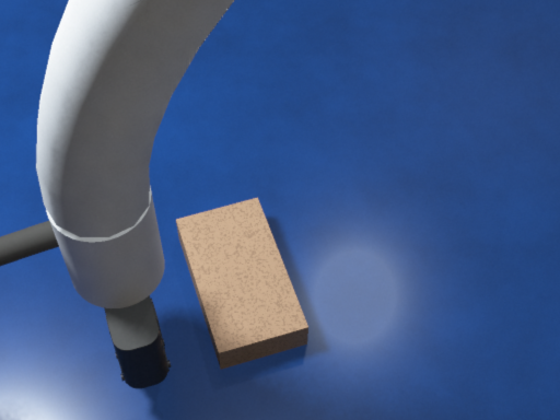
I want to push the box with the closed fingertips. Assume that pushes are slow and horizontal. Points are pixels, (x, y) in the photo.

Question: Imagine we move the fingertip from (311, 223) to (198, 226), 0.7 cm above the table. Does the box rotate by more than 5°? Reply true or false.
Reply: true
